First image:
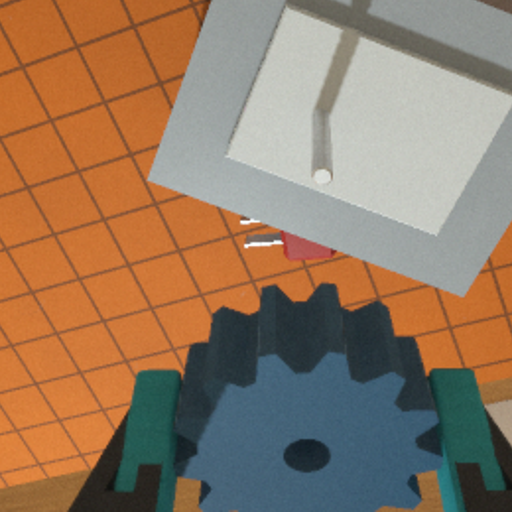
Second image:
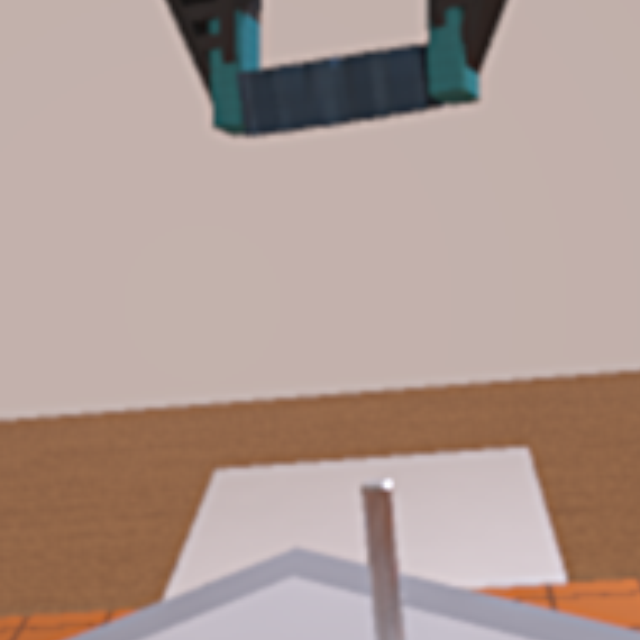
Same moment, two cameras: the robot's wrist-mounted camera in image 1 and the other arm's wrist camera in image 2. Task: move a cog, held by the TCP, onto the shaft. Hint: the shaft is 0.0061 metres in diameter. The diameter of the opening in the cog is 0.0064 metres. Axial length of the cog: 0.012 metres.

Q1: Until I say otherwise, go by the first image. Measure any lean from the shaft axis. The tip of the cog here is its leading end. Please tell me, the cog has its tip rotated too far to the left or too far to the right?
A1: Too far to the left.
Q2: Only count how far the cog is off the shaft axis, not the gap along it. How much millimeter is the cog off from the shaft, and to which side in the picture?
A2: 3.9 mm to the left
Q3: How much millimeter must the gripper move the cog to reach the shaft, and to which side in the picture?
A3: 3.9 mm to the right
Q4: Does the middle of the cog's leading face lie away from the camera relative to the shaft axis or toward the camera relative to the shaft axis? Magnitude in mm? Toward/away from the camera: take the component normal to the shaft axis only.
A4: Toward, 8.3 mm
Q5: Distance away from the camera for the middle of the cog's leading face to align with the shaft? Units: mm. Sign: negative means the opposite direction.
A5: 8.3
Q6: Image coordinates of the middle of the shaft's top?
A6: [322, 177]
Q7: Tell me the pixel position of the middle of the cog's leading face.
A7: [303, 377]
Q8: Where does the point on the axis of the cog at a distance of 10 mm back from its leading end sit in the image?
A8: [306, 441]
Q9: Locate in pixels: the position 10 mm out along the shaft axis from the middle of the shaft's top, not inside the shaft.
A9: [322, 197]
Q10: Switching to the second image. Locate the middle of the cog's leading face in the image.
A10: [344, 122]
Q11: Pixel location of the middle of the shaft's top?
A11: [375, 481]
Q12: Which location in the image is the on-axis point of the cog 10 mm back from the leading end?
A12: [336, 67]
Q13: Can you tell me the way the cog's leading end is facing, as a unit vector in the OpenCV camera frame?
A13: [0.15, 0.98, 0.12]
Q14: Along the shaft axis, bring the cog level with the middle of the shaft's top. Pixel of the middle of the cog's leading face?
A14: [379, 495]
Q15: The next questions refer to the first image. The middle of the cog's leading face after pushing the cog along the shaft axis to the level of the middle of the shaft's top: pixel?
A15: [308, 150]
